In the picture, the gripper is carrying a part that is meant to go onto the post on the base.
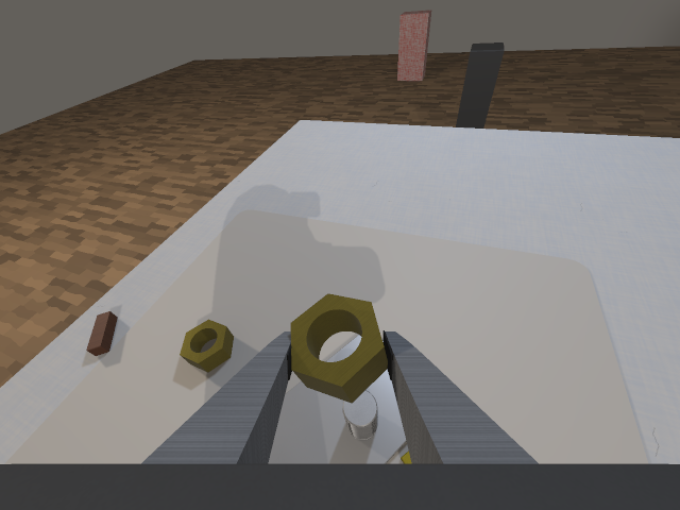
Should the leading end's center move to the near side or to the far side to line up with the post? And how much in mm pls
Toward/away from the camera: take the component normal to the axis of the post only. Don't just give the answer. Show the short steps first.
Leading end at (343, 354), post at (360, 406)
Gap along the axis ≈ 74.8 mm
Pushed straight on, it lands at (353, 404)
Its miss has a component of 3.7 px to the far side
Scale that way ≈ 1.63 px/mm
Offset = 3.7 / 1.63 = 2.3 mm
Answer: near side, 2.3 mm

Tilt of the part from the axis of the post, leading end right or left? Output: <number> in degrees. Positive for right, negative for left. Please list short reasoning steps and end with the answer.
Leading end at (343, 354)
20 mm back along its center line: (334, 334)
If it were straight, that would be at (340, 333)
The difference has a component of 5.9 px left
At about 2.33 px/mm, that's 5.9 / 2.33 = 2.5 mm
Its top leans asin(2.5 / 20) = 7° that way, so its leading end points right
Answer: 7

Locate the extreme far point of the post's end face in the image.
(357, 389)

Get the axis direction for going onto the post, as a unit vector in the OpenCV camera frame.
[0.09, 0.69, 0.71]

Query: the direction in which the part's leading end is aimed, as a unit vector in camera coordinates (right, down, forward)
[0.22, 0.68, 0.70]

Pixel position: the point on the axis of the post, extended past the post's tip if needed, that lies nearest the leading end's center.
(353, 357)
